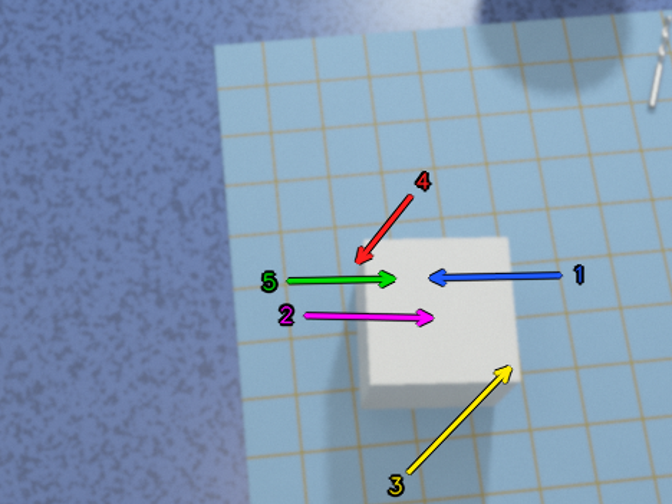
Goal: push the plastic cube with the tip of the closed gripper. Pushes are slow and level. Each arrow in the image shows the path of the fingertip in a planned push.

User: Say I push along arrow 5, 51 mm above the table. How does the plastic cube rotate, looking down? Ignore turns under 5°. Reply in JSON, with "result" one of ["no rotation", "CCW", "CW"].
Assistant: {"result": "CW"}
